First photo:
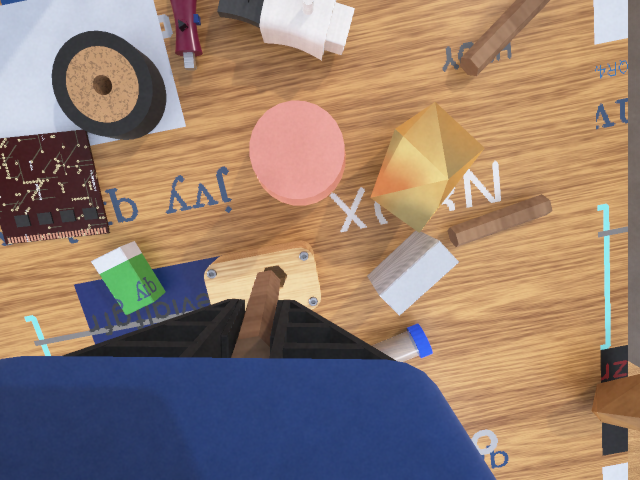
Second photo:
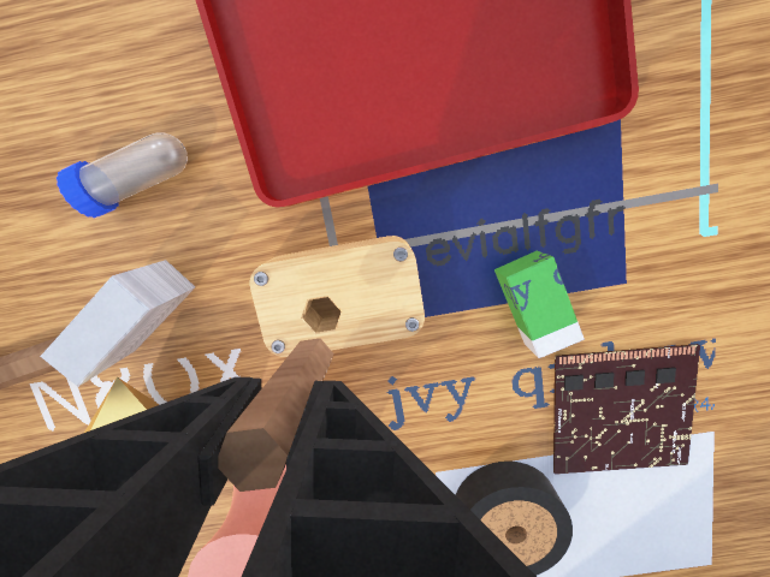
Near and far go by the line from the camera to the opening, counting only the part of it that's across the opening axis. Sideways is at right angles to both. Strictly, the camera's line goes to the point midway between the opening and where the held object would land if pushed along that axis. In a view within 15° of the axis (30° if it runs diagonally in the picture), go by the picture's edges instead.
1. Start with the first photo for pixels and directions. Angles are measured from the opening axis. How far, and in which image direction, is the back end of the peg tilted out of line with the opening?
2.8° to the right
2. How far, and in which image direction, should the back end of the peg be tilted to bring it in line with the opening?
2.8° to the left
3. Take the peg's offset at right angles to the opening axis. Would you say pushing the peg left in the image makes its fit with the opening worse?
Yes
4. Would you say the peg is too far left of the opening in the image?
Yes
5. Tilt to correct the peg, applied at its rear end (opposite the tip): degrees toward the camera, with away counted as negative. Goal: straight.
3.9°
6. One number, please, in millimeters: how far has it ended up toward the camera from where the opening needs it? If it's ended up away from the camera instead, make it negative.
+5.6 mm
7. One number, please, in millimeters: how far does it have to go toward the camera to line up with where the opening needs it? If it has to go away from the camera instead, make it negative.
-5.6 mm
